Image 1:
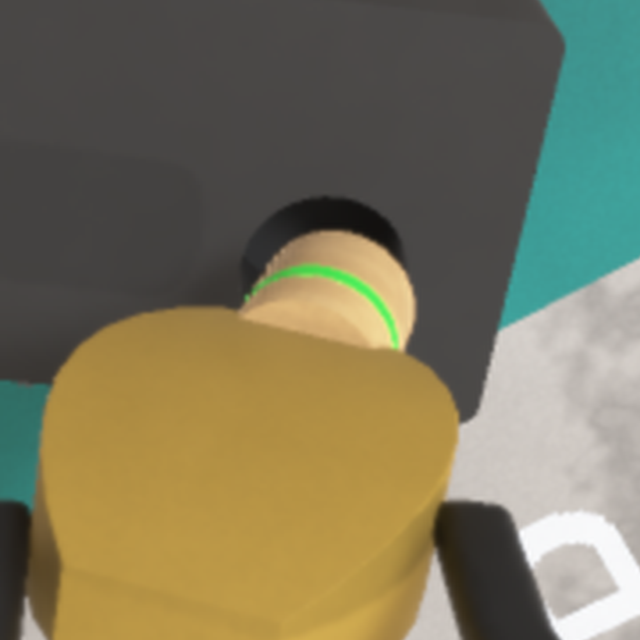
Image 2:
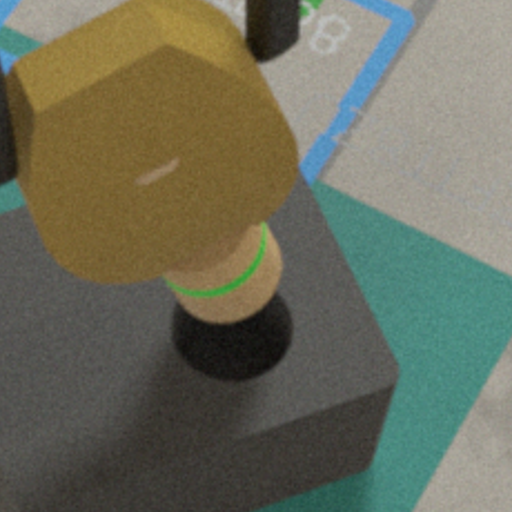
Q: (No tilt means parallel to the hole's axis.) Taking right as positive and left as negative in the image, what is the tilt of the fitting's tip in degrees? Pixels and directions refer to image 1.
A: 16.4°
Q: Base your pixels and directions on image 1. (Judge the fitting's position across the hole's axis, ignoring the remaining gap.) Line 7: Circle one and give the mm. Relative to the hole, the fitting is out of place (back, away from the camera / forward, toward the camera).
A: Forward, toward the camera, 2.5 mm
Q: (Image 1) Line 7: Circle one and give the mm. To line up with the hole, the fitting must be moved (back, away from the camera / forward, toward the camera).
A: Back, away from the camera, 2.5 mm
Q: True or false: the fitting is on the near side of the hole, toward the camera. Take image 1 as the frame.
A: True
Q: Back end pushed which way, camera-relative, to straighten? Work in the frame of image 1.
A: Away from the camera.
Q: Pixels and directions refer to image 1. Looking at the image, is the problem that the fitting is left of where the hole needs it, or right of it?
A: It's right of it.
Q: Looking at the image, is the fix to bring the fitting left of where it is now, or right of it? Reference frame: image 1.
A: The fix is to bring it left.
